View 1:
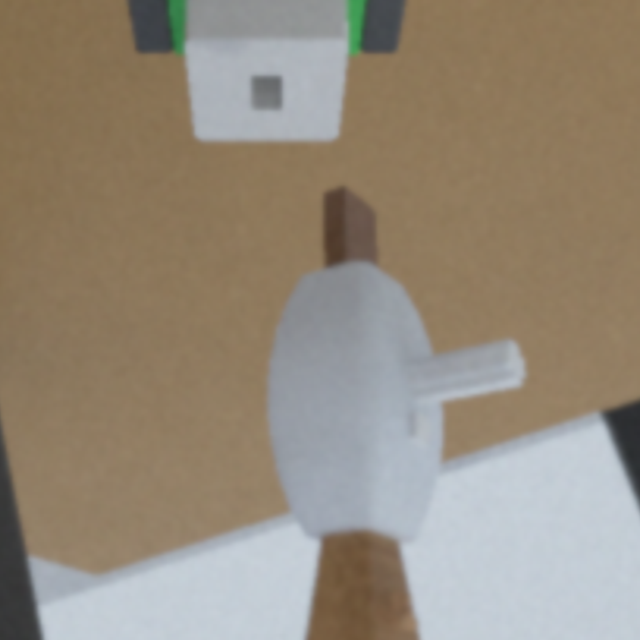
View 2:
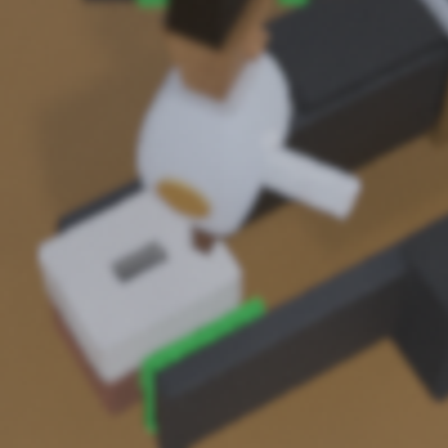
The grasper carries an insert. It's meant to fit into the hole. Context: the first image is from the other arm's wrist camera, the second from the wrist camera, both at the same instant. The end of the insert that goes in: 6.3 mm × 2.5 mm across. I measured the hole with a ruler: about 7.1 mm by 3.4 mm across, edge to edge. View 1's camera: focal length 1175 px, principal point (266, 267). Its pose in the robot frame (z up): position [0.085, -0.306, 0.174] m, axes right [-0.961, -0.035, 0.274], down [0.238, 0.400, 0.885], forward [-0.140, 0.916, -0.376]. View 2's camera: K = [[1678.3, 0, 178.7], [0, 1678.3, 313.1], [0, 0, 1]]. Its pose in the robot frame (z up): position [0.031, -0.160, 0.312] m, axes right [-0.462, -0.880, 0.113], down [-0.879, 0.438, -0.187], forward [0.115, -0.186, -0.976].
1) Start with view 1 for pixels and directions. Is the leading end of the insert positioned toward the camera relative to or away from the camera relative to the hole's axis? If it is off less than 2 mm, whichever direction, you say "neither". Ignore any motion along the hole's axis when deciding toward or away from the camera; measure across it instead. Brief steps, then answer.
View 1: tip at (349, 201), hole at (266, 93)
View 2: tip at (211, 232), hole at (139, 261)
Let g be the gap along the axis, d the offset away from view 1's camera, and s the offset to the right in view 1
s ≈ 8.3 mm
In view 1 it looks 10.4 mm out along the axis: 0.85 g + 0.53 d - 0.02 s = 10.4
In view 2 it looks 8.5 mm across the axis (right is positive): -0.89 d + 0.46 s = 8.5
Solving: g = 15.7 mm, d = -5.3 mm
=> Toward

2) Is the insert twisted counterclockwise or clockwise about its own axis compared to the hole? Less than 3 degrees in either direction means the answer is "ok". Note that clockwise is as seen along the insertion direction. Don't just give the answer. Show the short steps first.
Across its tip, its midline runs from (338, 204) to (360, 197)
Matched to the hole, that would run from (336, 201) to (362, 201)
So it's rolled about 34° counterclockwise
=> Counterclockwise
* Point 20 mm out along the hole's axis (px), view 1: (266, 263)
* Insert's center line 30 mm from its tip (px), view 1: (359, 506)
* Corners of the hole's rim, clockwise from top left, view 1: (250, 74), (282, 74), (281, 110), (251, 110)
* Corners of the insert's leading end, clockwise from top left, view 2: (213, 206), (232, 214), (209, 258), (189, 249)
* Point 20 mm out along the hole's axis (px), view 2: (132, 182)
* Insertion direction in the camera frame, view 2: [0.02, 0.42, 0.91]
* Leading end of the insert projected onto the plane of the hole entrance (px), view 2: (211, 291)
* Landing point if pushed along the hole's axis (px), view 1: (345, 64)

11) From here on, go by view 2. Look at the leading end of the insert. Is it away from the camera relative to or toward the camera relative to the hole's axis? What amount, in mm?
Toward, 4.6 mm

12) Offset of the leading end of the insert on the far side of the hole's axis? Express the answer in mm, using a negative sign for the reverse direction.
-4.6
